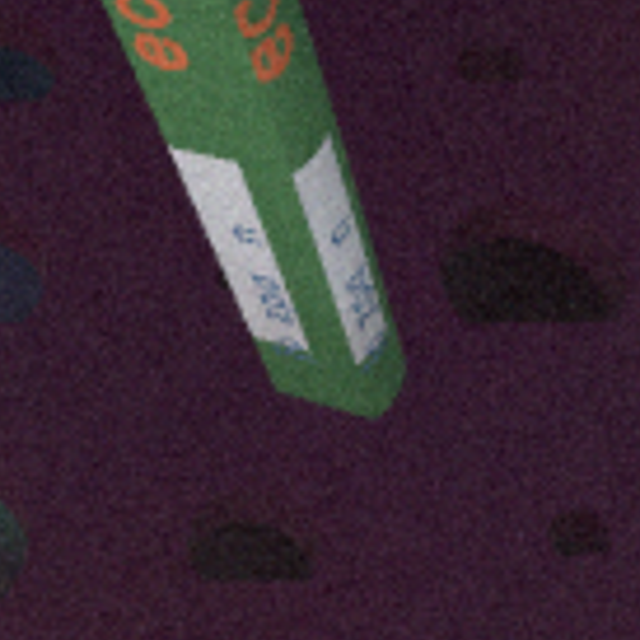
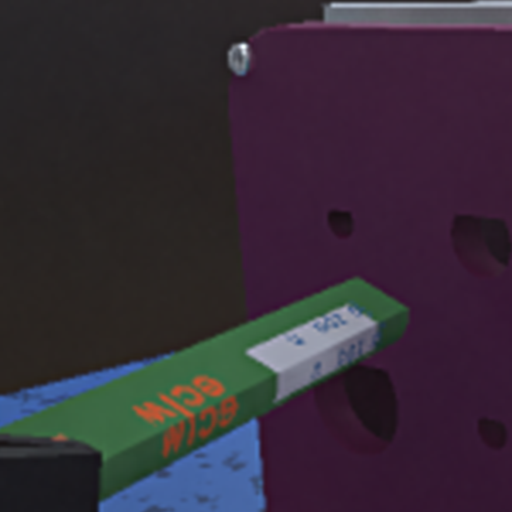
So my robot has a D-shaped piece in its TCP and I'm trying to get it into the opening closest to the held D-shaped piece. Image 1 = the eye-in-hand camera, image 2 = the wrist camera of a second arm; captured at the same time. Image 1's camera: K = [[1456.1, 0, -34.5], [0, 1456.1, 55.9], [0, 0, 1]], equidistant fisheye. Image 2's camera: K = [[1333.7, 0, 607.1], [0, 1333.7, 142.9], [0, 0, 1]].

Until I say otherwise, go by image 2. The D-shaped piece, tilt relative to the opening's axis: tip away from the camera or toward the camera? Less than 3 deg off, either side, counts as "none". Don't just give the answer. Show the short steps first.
If it were straight, the D-shaped piece would be seen about 48° from end-on
It's seen about 31° from end-on
Its back end leans 48 - 31 = 17° toward the camera, so its tip points away from the camera
So: away
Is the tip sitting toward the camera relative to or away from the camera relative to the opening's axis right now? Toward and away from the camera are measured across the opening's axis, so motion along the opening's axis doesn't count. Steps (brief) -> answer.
Image 2: tip at (376, 309), opening at (480, 240)
Image 1: tip at (340, 376), opening at (254, 544)
Let g be the gap along the axis, d the offset away from image 2's camera, and s the offset downward in image 2
s ≈ 4.5 mm
In image 2 it looks 16.4 mm out along the axis: 0.68 g + 0.73 d - 0.01 s = 16.4
In image 1 it looks 4.3 mm across the axis (right is positive): 0.85 d - 0.52 s = 4.3
Solving: g = 15.8 mm, d = 7.8 mm
So: away
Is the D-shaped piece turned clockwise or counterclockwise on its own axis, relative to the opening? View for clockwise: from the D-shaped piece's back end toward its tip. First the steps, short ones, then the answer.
Across its tip, its midline runs from (349, 293) to (403, 326)
Matched to the opening, that would run from (347, 307) to (406, 311)
So it's rolled about 27° clockwise
So: clockwise
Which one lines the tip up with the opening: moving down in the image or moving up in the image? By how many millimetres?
up, 4.5 mm
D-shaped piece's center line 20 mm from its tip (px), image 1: (290, 236)
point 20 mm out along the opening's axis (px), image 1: (277, 424)
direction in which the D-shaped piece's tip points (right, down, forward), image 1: [0.37, 0.64, 0.67]
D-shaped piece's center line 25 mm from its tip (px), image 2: (276, 358)
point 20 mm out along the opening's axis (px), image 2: (380, 272)
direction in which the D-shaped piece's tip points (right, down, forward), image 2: [0.32, -0.11, 0.94]
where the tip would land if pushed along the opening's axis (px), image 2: (453, 282)
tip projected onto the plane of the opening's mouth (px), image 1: (317, 474)
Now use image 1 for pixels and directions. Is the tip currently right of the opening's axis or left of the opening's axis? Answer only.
right
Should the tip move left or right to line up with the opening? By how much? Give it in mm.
left, 4.0 mm
